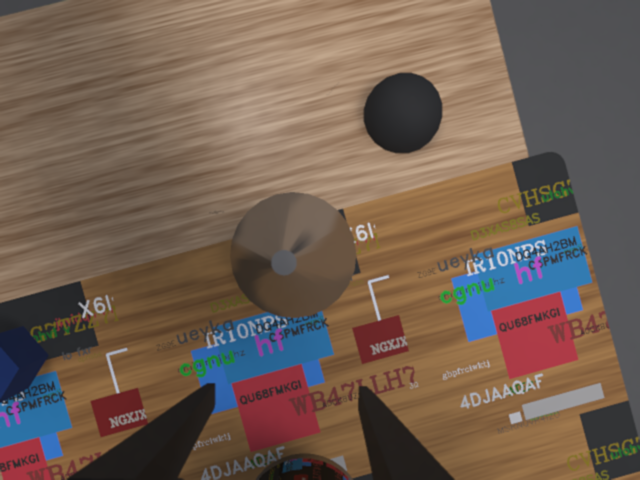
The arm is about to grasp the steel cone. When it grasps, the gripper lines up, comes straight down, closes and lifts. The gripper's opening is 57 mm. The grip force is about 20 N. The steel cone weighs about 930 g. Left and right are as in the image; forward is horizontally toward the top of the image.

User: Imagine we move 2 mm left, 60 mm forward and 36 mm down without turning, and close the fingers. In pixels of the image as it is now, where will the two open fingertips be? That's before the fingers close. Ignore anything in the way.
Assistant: (232, 242) and (346, 244)

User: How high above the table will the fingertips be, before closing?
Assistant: 43 mm

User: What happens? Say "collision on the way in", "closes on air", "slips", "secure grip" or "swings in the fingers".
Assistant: slips
